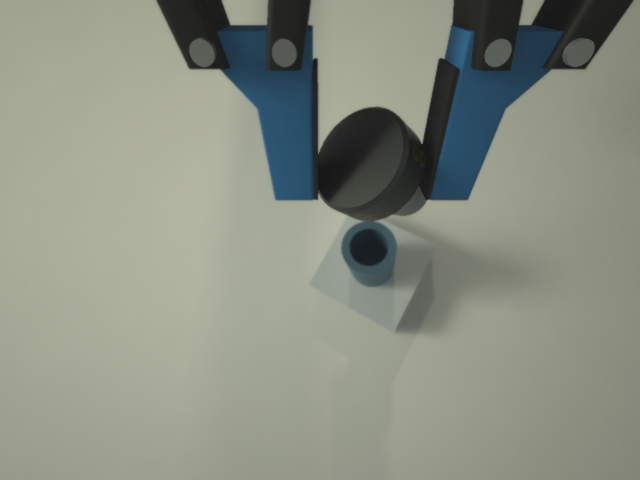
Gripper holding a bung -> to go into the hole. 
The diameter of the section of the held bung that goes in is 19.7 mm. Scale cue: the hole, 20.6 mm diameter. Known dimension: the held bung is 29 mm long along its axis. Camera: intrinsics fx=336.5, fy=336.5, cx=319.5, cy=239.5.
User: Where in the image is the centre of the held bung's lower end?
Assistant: [406, 193]
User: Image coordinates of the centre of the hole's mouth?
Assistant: [368, 247]
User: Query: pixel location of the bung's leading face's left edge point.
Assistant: [385, 198]
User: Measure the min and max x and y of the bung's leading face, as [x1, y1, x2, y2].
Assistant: [385, 170, 429, 215]
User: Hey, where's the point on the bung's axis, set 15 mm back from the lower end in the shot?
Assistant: [383, 177]
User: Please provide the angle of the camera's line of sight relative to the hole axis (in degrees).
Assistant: 13.9°
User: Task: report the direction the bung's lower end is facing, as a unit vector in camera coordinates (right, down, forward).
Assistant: [0.63, 0.19, 0.75]
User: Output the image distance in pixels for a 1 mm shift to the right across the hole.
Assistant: 1.9
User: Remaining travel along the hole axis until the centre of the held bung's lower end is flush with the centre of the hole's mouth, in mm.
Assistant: Can't tell exactly from nearly end-on: probably 72 to 91 mm. A look from the side would help.
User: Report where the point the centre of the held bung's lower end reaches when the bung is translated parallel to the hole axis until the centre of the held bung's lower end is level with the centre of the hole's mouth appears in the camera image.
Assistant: [397, 248]
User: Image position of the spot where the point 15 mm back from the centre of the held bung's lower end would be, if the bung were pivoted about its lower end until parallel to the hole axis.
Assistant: [410, 171]
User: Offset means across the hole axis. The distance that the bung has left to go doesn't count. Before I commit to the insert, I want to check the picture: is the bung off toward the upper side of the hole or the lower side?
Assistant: It's off toward the lower side in the picture.
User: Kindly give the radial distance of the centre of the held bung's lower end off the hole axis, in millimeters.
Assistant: 15.0 mm
